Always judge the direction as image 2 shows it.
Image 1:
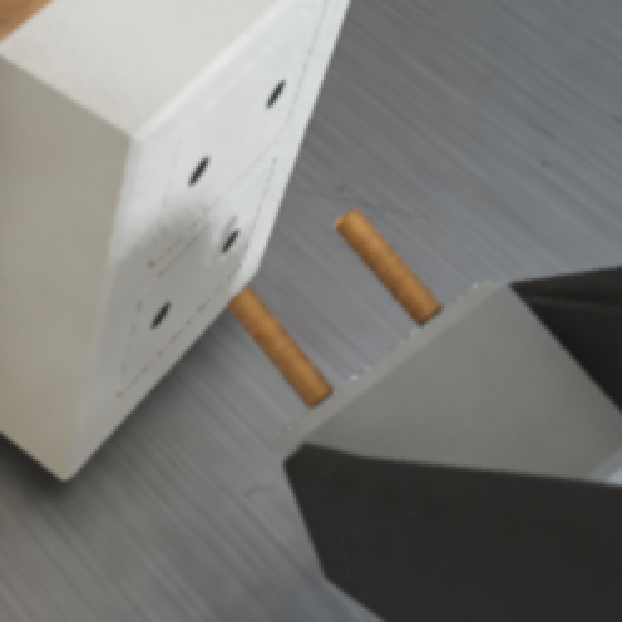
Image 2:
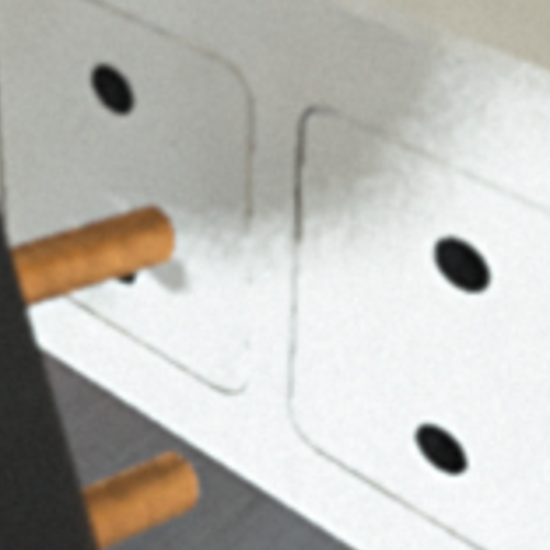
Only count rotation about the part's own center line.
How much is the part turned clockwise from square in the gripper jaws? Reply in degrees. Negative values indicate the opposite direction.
-21

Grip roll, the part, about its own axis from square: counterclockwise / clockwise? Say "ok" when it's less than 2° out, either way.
counterclockwise
